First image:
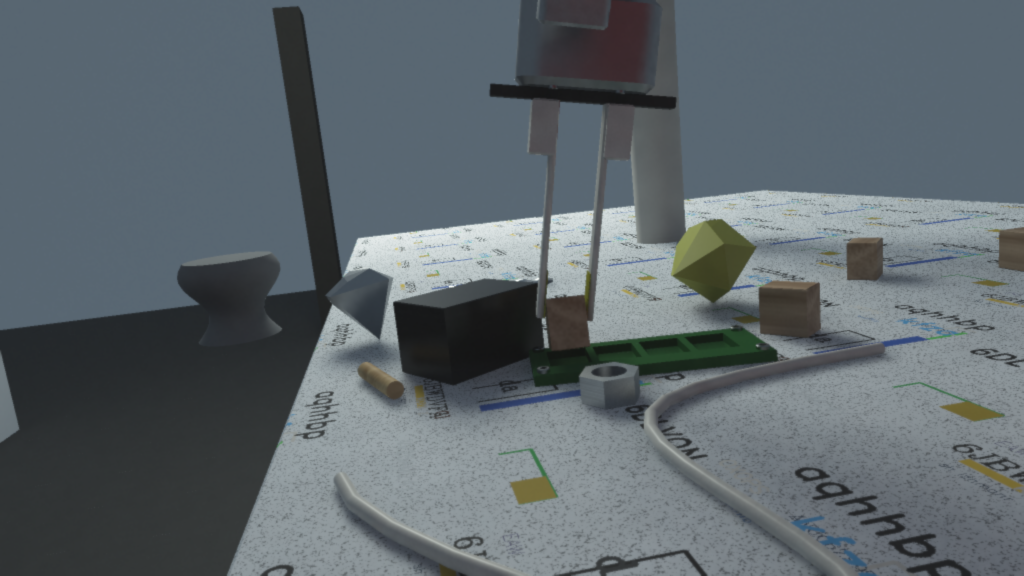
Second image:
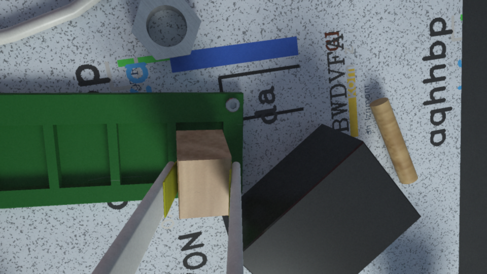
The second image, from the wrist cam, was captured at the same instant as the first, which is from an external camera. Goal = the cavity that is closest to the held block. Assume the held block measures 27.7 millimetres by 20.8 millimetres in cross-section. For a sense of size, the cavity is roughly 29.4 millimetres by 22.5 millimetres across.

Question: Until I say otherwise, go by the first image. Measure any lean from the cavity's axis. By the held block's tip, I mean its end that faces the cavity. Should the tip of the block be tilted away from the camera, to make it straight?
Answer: Yes

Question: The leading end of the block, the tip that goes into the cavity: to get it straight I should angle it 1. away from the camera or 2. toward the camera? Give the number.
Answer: 1

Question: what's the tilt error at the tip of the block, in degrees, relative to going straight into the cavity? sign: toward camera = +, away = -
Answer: +12.2°

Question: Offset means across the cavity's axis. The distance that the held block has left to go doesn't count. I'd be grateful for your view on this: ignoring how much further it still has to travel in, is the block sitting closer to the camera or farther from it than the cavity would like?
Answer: farther

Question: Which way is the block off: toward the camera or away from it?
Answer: Away from the camera, 1 mm.

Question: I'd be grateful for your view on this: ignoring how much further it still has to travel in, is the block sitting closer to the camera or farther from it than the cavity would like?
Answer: farther

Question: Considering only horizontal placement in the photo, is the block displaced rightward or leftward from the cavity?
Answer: It's displaced rightward.
